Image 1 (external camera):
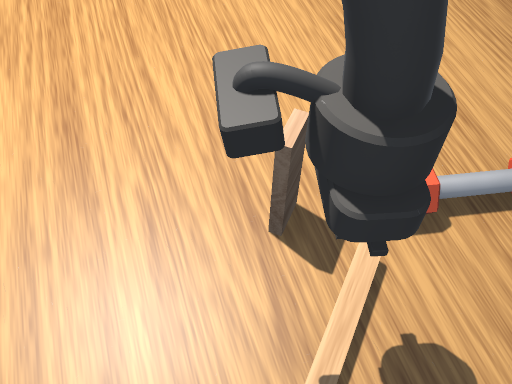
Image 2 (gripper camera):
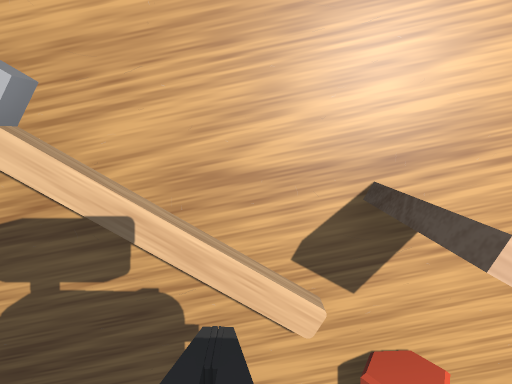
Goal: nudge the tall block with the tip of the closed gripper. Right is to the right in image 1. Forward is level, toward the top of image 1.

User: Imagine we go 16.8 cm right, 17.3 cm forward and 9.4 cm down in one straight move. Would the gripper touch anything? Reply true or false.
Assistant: false
